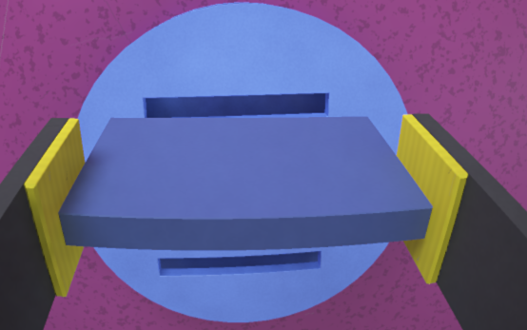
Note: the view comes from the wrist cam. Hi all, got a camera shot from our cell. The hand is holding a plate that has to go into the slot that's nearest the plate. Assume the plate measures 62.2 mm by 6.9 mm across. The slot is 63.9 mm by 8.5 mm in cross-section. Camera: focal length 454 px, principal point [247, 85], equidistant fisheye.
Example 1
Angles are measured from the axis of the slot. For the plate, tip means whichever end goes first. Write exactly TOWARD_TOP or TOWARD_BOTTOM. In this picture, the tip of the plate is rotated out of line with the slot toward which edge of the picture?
TOWARD_TOP
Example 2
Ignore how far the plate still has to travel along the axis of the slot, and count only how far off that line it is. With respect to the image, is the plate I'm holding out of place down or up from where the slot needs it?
up
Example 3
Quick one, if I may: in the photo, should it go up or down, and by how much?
Down, 6.4 mm
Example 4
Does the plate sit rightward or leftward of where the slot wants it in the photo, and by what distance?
Leftward, 1.6 mm
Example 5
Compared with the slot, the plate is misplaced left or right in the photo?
Left
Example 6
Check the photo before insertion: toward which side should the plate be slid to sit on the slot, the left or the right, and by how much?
The right, 1.6 mm
